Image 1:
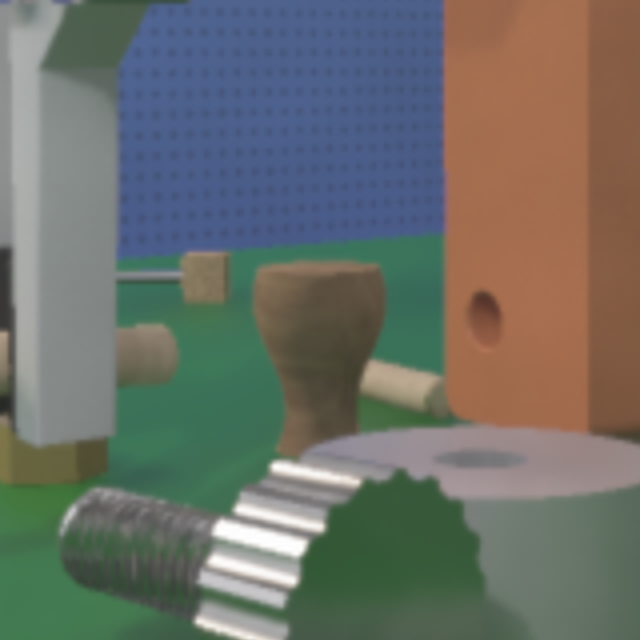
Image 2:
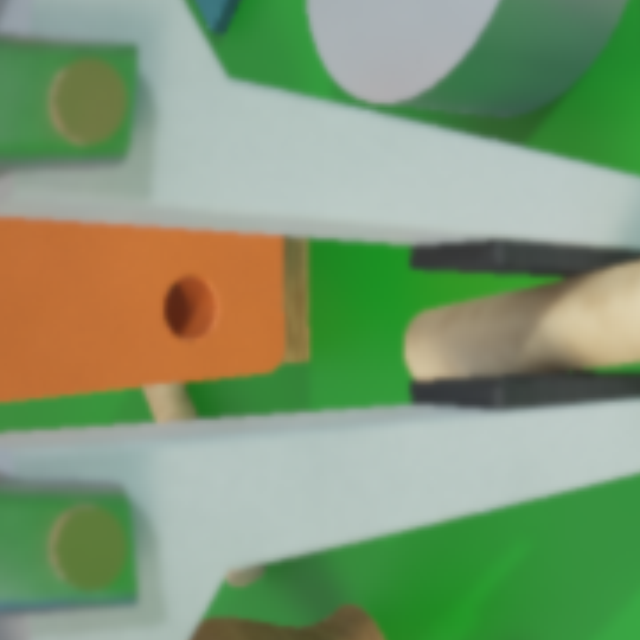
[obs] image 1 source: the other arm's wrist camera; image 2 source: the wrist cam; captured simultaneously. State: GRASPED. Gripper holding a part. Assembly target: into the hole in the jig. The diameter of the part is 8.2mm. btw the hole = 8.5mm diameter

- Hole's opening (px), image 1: (483, 321)
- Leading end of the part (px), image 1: (163, 355)
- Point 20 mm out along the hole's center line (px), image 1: (373, 331)
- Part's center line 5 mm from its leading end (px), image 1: (134, 356)
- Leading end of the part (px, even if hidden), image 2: (433, 350)
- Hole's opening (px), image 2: (191, 308)
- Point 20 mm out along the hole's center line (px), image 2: (262, 311)
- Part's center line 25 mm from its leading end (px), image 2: (599, 319)
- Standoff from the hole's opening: 52.8 mm
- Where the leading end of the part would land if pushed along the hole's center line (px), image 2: (200, 331)
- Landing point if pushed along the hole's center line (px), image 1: (471, 327)
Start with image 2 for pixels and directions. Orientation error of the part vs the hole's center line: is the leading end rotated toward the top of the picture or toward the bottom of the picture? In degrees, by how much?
Down, 9 degrees
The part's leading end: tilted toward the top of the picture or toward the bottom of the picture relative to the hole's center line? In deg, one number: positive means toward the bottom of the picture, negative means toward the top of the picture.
+9
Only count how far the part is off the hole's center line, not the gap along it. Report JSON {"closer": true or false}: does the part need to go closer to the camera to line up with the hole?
{"closer": true}
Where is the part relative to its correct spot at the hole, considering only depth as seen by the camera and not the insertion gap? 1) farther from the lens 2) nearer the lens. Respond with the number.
1
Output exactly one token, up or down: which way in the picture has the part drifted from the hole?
down
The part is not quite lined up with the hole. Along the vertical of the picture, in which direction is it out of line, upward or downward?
Downward
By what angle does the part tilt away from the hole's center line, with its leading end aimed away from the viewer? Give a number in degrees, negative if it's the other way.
+4
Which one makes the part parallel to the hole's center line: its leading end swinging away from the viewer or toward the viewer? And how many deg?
Toward, 4 degrees
